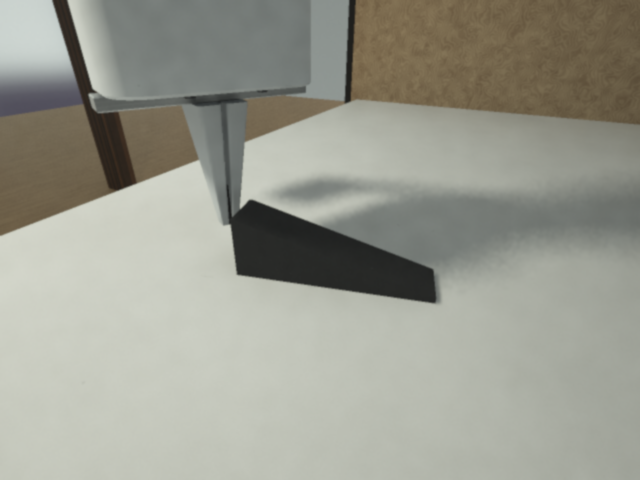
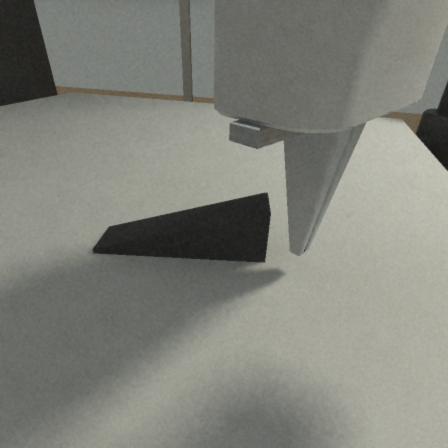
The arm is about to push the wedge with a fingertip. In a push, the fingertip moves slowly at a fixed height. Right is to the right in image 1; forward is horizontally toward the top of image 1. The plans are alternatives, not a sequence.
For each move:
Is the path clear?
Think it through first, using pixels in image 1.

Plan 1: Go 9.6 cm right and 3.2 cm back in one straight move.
Path of the gripper's tip: (229, 222) to (409, 254)
Height above the table: 1.3 cm to 1.3 cm
After 1.3 cm, a finger hits the wedge at (249, 200).
Answer: No

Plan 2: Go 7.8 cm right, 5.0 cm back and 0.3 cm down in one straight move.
Path of the gripper's tip: (229, 222) to (377, 280)
Height above the table: 1.3 cm to 1.0 cm
After 1.2 cm, a finger hits the wedge at (249, 199).
Answer: No

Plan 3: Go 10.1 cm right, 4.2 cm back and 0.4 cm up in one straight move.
Path of the gripper's tip: (229, 222) to (425, 259)
Height above the table: 1.3 cm to 1.7 cm
After 1.3 cm, a finger hits the wedge at (248, 200).
Answer: No
